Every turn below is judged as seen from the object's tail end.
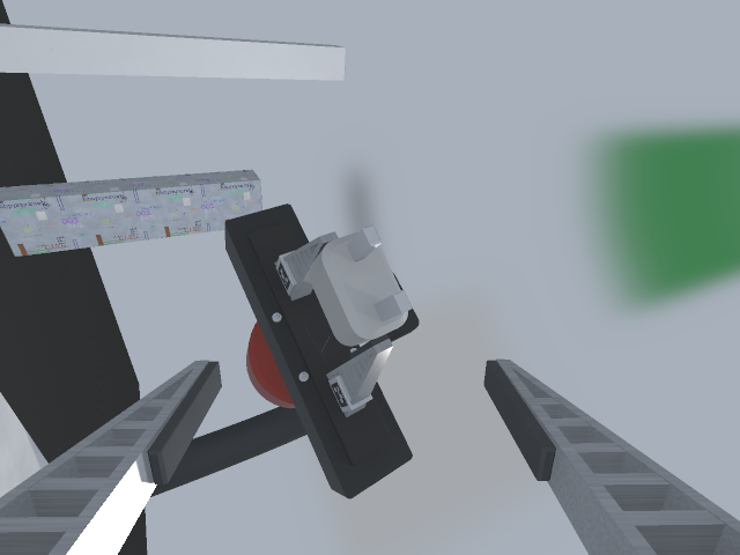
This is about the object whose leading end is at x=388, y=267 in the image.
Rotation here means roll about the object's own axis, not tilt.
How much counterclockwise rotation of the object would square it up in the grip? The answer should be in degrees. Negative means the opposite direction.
0

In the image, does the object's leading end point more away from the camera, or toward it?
toward
